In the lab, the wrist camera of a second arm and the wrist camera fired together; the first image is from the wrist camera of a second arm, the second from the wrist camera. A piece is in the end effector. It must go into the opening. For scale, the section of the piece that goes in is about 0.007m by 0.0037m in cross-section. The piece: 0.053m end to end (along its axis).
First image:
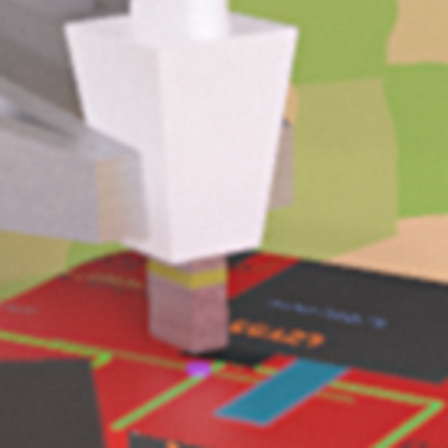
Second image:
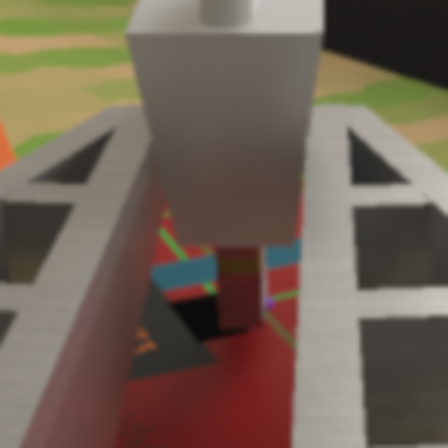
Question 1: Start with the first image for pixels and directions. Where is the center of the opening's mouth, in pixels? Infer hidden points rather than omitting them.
(227, 354)

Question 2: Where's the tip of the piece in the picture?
(188, 340)

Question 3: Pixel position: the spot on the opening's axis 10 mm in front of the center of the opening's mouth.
(226, 249)

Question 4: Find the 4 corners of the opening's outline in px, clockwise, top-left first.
(177, 354), (202, 339), (278, 354), (253, 369)

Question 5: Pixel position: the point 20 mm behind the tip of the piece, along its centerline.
(182, 126)

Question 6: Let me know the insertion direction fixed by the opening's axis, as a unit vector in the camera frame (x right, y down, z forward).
[0.02, 0.99, 0.15]

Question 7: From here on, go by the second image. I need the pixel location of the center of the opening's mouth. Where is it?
(207, 316)

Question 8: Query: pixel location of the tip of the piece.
(244, 309)

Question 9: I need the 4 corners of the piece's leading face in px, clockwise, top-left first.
(225, 289), (267, 289), (263, 330), (219, 330)

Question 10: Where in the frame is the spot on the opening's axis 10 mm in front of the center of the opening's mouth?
(202, 219)

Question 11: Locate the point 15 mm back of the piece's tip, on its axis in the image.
(236, 159)

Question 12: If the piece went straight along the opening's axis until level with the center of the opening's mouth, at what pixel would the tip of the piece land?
(244, 324)

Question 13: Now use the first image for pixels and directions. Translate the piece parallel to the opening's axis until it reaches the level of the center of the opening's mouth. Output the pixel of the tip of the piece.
(189, 357)

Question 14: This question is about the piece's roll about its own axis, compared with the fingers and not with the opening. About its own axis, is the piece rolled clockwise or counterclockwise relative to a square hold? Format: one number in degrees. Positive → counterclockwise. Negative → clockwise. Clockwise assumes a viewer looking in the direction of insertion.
0

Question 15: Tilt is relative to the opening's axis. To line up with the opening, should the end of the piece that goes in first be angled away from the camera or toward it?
away

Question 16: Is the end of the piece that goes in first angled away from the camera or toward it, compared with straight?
toward

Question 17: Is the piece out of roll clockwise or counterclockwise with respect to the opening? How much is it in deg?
26 degrees clockwise

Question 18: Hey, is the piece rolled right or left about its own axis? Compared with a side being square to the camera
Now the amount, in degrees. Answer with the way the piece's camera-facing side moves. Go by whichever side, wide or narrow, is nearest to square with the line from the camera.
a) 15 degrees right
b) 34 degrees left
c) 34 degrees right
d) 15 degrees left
c

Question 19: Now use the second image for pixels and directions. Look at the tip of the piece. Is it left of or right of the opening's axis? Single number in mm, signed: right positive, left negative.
+3.2

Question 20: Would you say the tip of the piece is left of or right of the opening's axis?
right

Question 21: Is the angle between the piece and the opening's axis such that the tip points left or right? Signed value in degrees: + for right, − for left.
0
